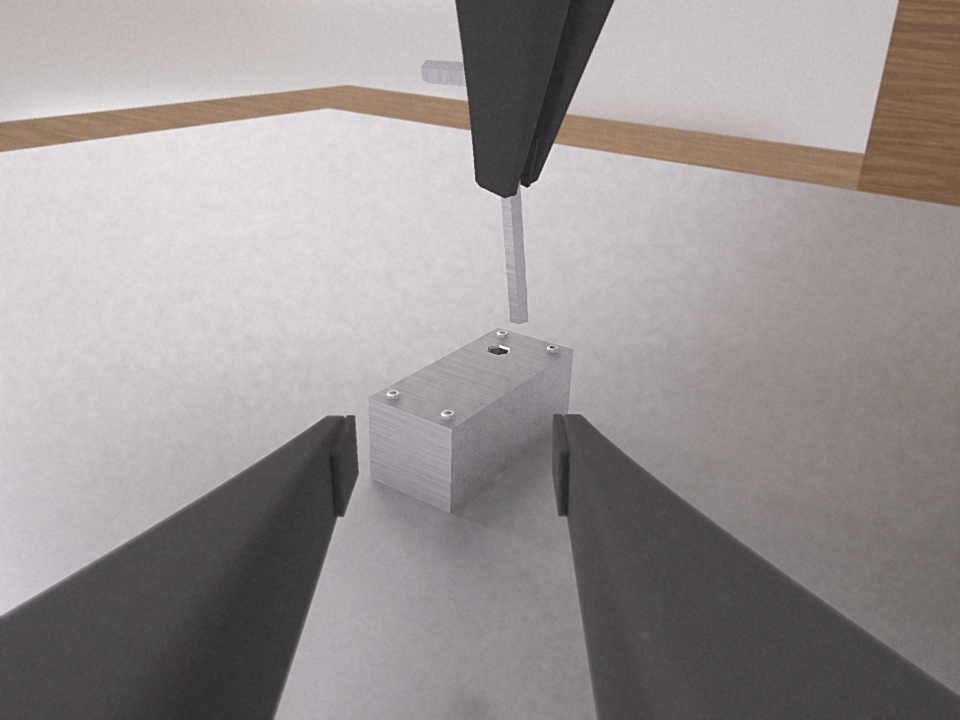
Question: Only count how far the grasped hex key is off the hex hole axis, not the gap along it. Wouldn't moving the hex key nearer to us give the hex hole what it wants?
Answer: No
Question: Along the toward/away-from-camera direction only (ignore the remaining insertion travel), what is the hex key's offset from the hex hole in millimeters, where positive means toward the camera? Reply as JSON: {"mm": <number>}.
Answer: {"mm": 3.7}
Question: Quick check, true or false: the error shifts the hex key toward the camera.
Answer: True
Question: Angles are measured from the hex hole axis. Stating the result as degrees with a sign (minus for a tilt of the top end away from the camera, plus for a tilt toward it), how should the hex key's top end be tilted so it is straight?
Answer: -7°
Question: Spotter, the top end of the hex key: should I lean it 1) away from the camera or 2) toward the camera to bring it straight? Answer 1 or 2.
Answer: 1
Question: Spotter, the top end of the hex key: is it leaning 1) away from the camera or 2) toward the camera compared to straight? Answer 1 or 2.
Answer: 2
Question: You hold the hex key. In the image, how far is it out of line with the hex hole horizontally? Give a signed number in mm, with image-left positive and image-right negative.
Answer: -6.7 mm
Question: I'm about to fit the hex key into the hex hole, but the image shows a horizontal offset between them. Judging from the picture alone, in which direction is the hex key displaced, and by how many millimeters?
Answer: Right, 6.7 mm.
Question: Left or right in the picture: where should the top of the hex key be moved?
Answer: Right
